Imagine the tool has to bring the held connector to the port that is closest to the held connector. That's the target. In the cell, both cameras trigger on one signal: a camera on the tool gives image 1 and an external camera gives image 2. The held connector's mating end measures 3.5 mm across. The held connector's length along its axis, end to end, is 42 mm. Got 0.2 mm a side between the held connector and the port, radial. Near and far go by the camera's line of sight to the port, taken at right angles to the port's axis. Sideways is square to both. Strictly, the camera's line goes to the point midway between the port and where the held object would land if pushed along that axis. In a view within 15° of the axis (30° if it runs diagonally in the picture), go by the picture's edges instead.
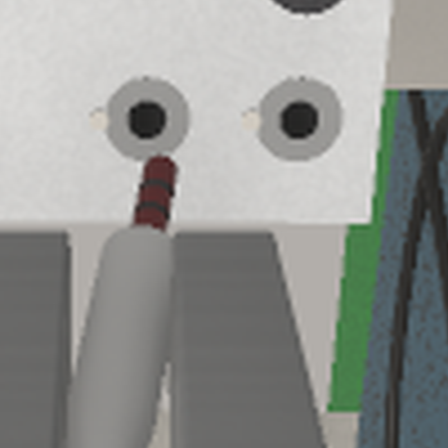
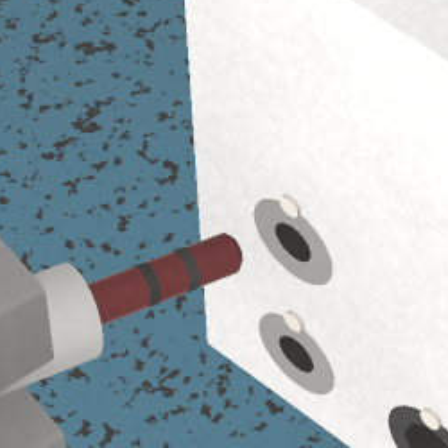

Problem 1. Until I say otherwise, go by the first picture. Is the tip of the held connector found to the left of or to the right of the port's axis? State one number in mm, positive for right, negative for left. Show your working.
Tip at (161, 166), port at (146, 119)
Gap along the axis ≈ 2.9 mm
Pushed straight in, it lands at (160, 156)
Its miss has a component of 12.4 px right
Scale that way ≈ 9.93 px/mm
Offset = 12.4 / 9.93 = 1.2 mm
Answer: +1.2
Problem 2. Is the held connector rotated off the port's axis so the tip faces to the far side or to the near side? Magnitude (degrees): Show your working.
If it were straight, the held connector would be seen about 21° from end-on
It's seen about 38° from end-on
Its rear end leans 38 - 21 = 17° to the far side, so its tip points to the near side
Answer: near side, 17°
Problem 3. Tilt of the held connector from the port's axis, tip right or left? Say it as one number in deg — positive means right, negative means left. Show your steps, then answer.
Tip at (161, 166)
30 mm back along its center line: (118, 378)
If it were straight, that would be at (168, 295)
The difference has a component of 54.5 px left
At about 11.71 px/mm, that's 54.5 / 11.71 = 4.7 mm
Its rear end leans asin(4.7 / 30) = 9° that way, so its tip points right
Answer: +9
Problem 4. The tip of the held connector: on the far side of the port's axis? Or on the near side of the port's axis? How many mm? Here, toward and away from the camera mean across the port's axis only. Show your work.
The first picture: tip at (161, 166), port at (146, 119)
The second picture: tip at (235, 250), port at (293, 242)
Let g be the gap along the axis, d the offset away from the first picture's camera, and s the offset to the right in the first picture
s ≈ 1.3 mm
In the first picture it looks 4.6 mm out along the axis: 0.32 g + 0.95 d - 0.01 s = 4.6
In the second picture it looks 4.0 mm out along the axis: 0.89 g + 0.24 d + 0.38 s = 4.0
Solving: g = 2.9 mm, d = 3.9 mm
Answer: far side, 3.9 mm
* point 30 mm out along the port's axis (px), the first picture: (150, 238)
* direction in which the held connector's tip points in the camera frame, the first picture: [0.16, -0.75, 0.64]
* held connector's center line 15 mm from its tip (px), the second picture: (68, 314)
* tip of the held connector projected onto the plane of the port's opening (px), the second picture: (259, 229)
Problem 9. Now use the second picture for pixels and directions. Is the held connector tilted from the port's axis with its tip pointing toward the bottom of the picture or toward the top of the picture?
down
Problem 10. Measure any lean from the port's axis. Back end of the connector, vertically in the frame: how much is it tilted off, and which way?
19°, up
